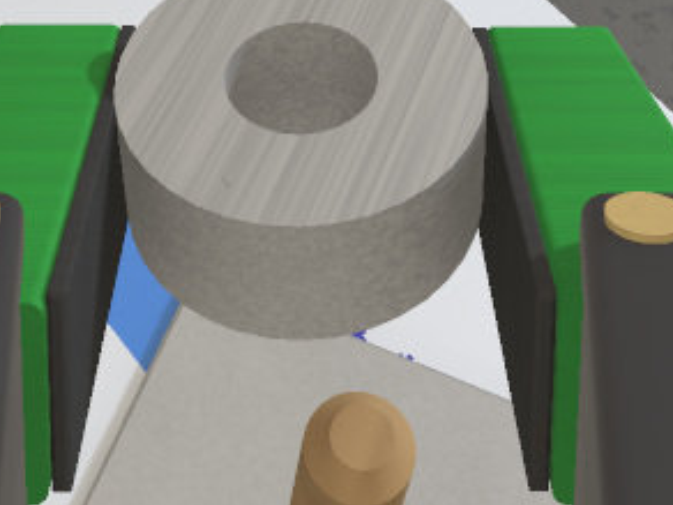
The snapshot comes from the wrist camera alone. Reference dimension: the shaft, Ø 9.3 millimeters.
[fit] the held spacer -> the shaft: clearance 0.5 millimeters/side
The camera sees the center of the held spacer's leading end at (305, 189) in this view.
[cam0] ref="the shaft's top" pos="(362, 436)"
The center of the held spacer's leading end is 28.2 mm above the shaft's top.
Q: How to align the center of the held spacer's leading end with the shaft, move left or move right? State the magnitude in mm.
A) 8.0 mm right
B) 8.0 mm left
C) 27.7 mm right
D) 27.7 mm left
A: A
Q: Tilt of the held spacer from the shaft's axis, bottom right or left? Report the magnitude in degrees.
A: 8° right
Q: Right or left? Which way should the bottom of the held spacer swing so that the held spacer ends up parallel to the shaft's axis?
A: left
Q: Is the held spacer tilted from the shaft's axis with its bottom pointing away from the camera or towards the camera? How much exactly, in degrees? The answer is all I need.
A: 8° towards
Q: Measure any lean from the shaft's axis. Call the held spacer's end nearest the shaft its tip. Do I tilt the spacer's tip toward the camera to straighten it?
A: No.
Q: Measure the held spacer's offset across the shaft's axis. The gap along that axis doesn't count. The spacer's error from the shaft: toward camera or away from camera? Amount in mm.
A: Away from camera, 3.0 mm.
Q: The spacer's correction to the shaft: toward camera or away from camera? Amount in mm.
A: Toward camera, 3.0 mm.
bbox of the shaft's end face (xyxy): [329, 404, 394, 470]
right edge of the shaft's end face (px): (394, 444)
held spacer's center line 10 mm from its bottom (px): (301, 88)
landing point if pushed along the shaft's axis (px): (273, 378)
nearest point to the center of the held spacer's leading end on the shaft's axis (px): (409, 253)
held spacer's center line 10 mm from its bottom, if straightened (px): (318, 107)
